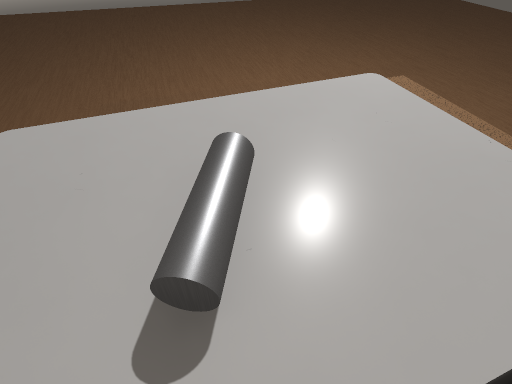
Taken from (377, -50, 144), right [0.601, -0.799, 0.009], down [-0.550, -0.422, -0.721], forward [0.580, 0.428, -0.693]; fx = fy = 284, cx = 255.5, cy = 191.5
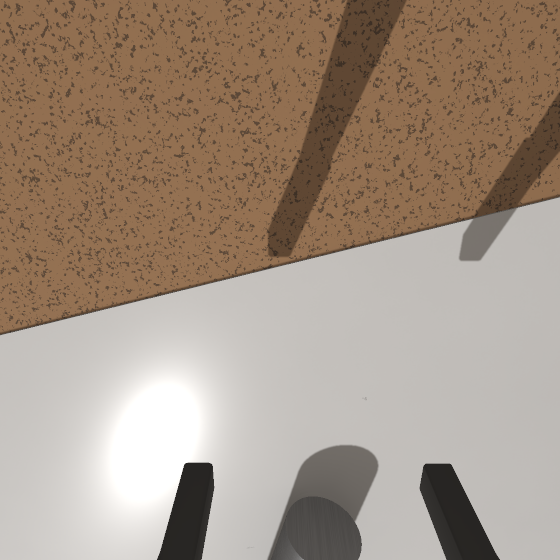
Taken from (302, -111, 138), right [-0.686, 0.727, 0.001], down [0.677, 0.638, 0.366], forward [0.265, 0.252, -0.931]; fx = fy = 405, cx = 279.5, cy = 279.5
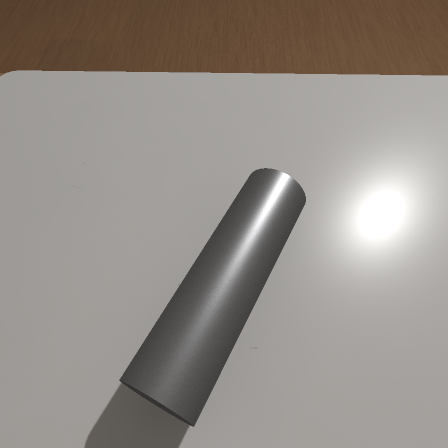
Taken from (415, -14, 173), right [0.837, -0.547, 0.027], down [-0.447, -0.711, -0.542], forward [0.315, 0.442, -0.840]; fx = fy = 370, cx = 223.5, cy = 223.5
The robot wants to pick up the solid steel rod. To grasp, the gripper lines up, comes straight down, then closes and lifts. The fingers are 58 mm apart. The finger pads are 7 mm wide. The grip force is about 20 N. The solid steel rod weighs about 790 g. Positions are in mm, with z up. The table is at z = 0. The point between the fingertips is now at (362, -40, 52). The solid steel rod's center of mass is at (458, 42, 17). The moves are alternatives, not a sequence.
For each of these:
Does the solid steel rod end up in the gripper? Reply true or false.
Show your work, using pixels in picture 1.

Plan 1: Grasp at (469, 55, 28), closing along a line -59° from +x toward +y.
Open fingertips: (165, 170) and (255, 177)
Their height above the table: 28 mm
Way in: clear.
The fingers overlap it by 6 mm from their tips.
They meet a corner or a slope.
That's too steep for friction to hold.
Answer: false

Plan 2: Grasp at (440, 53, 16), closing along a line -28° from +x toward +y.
Open fingertips: (128, 232) and (225, 201)
Their height above the table: 16 mm
Way in: a finger hits the solid steel rod at (222, 177).
Answer: false

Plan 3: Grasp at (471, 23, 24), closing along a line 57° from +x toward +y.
Open fingertips: (237, 170) and (269, 236)
Their height above the table: 24 mm
Way in: a finger hits the solid steel rod at (227, 154).
Answer: false

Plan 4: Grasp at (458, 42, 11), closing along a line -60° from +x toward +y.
Open fingertips: (170, 207) and (261, 216)
Their height above the table: 11 mm
Way in: clear.
The fingers overlap it by 22 mm from their tips.
Width at the pads: 33 mm
Once gripped, the pads press on it head-on.
Weight: about 790 g
Center of mass: (214, 206), 1 mm horizontally from the middle of where it's gripped
The pads can hold that.
Answer: true

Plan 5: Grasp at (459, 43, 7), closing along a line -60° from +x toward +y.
Open fingertips: (172, 211) and (261, 219)
Their height above the table: 7 mm
Way in: clear.
The fingers overlap it by 27 mm from their tips.
Width at the pads: 33 mm
Once gripped, the pads press on it head-on.
Weight: about 790 g
Center of mass: (214, 206), 2 mm horizontally from the middle of where it's gripped
The pads can hold that.
Answer: true
